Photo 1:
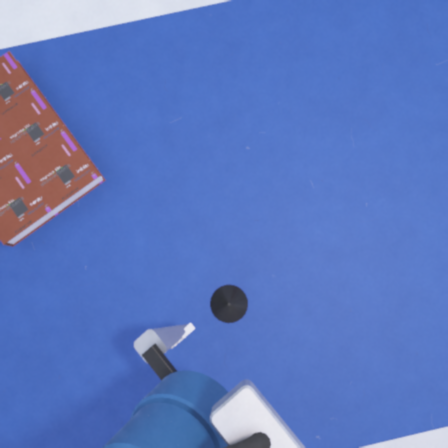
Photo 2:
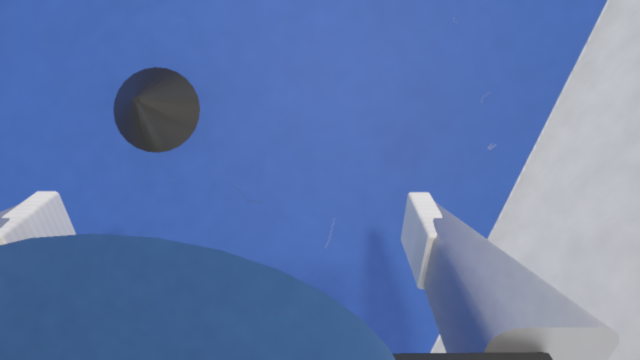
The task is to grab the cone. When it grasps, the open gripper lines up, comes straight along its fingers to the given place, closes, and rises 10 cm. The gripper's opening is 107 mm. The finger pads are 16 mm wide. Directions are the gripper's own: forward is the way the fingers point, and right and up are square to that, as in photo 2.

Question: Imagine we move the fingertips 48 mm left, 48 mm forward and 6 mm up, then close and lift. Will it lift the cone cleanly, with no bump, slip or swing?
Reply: No
